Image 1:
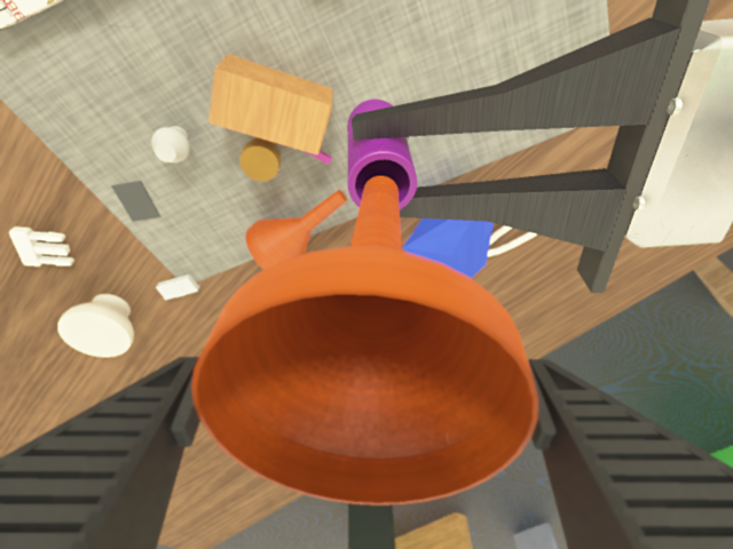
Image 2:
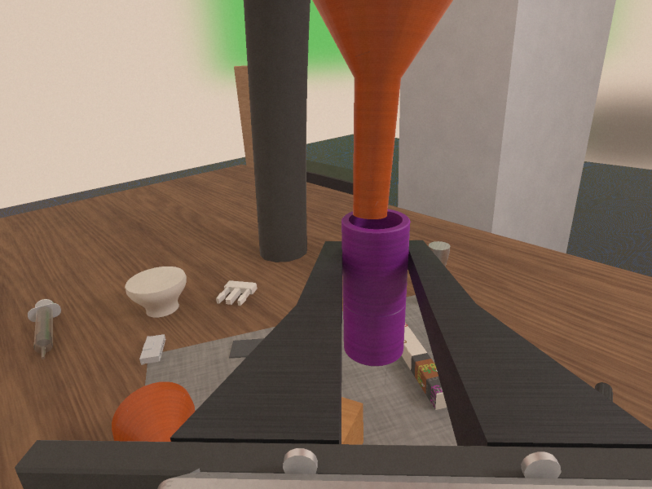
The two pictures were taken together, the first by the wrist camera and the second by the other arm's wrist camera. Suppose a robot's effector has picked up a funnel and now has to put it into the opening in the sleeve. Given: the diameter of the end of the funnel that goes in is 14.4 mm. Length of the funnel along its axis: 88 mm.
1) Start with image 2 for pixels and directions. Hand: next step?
Swing the funnel's back end 2° to the left and 6° toward the viewer, pivoting on its tip. Shift the funnel 2 mm to the right. Then push it straight in.
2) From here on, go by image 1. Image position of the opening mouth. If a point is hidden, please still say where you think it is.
(382, 185)
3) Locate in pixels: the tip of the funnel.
(380, 192)
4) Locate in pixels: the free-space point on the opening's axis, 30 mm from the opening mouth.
(389, 235)
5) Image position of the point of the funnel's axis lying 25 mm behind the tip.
(377, 231)
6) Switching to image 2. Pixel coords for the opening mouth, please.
(375, 219)
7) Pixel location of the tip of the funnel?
(369, 214)
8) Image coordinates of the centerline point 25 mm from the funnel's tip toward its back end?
(374, 139)
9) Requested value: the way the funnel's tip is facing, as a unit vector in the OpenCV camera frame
[-0.02, 0.95, 0.31]
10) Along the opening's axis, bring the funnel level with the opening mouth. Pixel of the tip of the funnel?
(369, 218)
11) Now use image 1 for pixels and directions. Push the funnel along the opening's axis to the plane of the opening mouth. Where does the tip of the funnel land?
(380, 190)
